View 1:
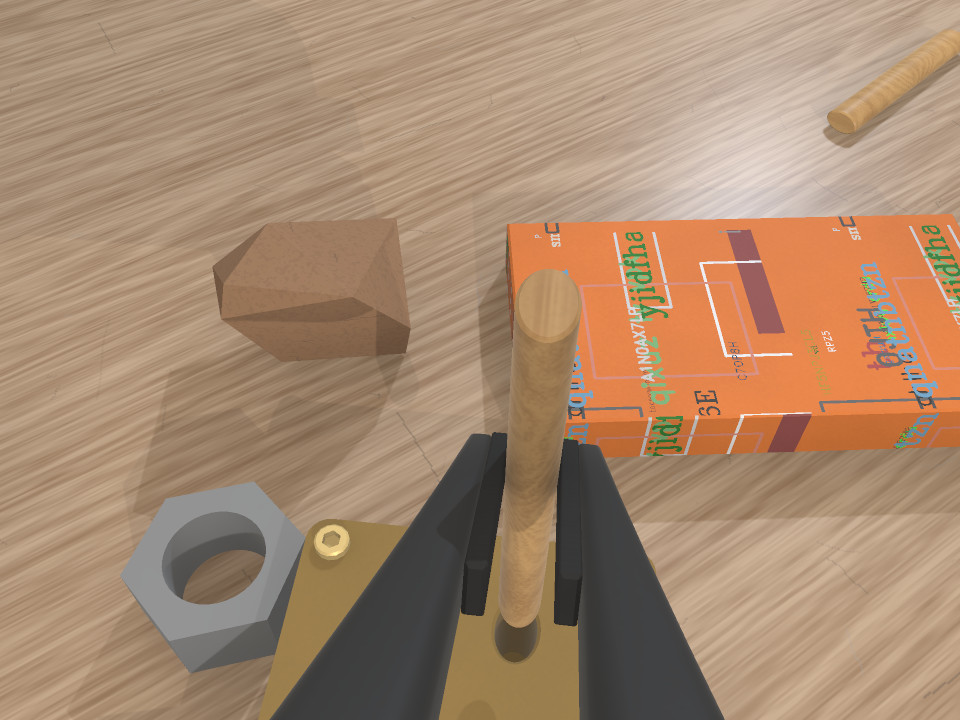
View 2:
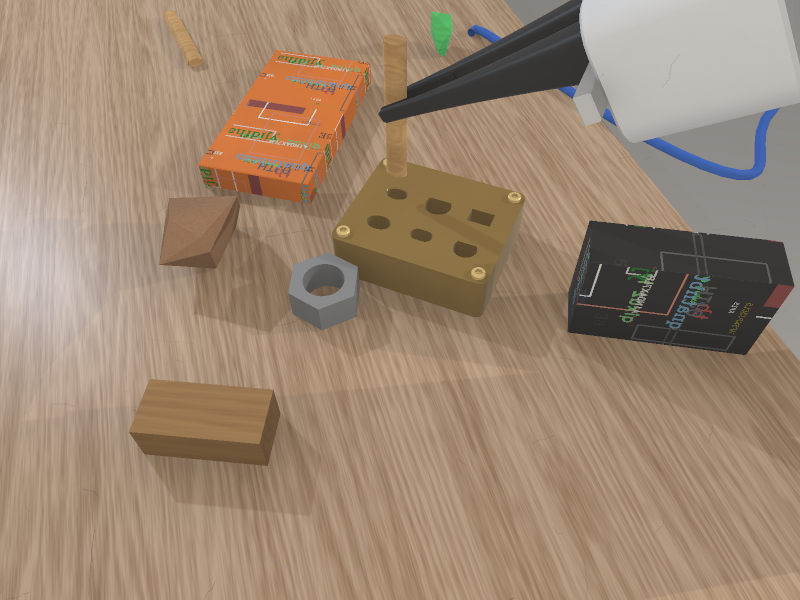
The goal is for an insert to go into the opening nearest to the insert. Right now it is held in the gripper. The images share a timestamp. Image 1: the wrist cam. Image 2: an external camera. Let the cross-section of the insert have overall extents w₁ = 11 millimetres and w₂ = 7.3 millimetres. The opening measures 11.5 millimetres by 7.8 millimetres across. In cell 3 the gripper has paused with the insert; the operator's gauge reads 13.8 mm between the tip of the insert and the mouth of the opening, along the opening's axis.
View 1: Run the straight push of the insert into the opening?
Yes. It's lined up and straight, so push it straight in.
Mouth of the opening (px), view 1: (516, 630)
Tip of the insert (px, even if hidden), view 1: (519, 598)
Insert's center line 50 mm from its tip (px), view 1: (536, 429)
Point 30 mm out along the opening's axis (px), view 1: (522, 552)
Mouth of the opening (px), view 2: (396, 193)
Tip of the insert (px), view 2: (396, 173)
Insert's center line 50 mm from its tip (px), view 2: (395, 87)
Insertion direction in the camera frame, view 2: [0.01, 0.62, 0.78]
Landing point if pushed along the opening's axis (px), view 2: (397, 193)
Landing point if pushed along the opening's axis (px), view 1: (516, 630)
